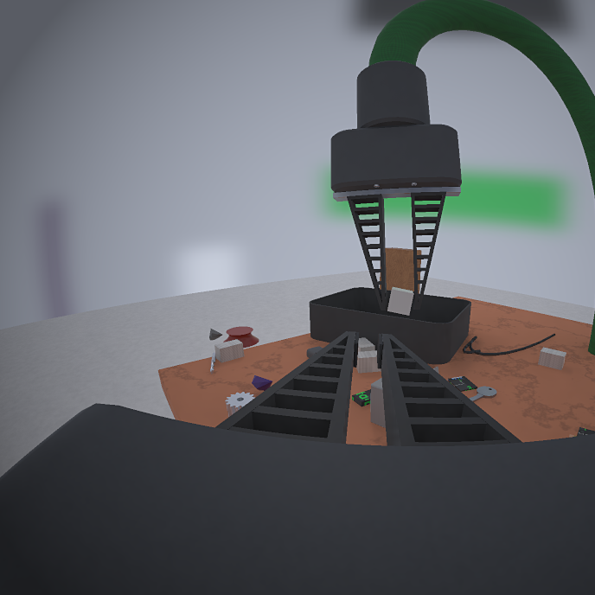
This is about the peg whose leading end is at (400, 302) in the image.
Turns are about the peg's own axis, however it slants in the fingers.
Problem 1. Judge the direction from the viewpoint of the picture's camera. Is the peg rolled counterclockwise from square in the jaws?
No

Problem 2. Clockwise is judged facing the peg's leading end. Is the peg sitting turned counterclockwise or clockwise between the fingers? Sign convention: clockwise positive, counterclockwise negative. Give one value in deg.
13
